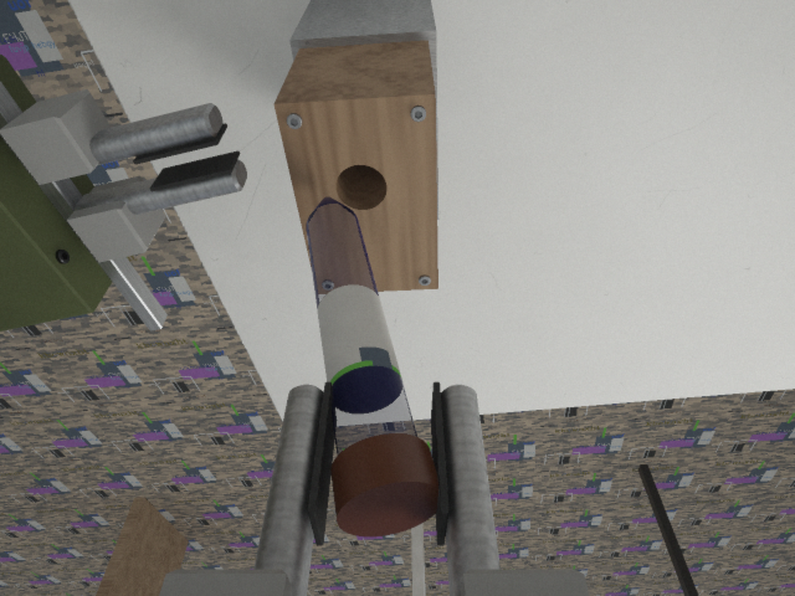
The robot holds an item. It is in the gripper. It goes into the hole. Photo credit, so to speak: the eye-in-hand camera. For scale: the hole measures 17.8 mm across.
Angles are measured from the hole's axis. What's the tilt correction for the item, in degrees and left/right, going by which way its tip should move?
12° right

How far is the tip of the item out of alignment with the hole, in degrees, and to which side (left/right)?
12 degrees, left

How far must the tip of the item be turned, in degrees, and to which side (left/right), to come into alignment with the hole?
12 degrees, right

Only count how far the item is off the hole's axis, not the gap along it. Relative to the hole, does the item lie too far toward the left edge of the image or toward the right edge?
It lies too far toward the left edge.

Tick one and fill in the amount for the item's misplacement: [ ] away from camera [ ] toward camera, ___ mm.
Away from camera, 4.4 mm

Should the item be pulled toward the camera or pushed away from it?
pulled

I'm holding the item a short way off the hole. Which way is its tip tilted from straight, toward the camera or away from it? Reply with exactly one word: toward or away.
away
